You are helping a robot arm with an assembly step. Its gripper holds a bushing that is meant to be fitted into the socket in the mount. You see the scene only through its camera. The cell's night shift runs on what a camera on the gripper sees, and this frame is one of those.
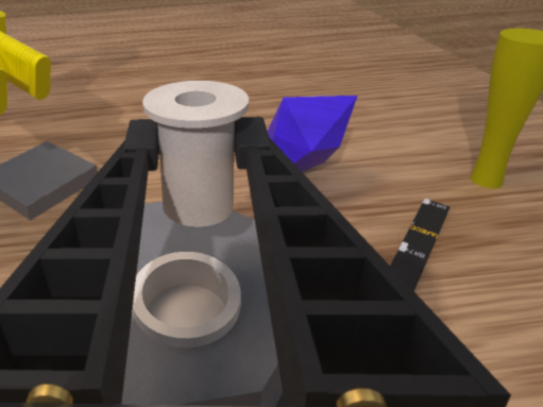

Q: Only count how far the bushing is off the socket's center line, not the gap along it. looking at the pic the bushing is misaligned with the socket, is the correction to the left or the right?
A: to the left

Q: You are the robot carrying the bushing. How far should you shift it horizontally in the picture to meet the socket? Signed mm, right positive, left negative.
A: -4.6 mm

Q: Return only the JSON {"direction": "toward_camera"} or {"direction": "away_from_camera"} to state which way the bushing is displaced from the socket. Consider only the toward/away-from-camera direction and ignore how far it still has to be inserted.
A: {"direction": "away_from_camera"}

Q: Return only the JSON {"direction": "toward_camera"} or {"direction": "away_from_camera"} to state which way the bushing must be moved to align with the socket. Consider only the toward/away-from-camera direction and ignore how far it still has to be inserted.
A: {"direction": "toward_camera"}

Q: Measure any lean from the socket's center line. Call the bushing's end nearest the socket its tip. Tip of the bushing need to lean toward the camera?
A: No

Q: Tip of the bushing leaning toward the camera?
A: Yes

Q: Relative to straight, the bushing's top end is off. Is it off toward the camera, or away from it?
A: away
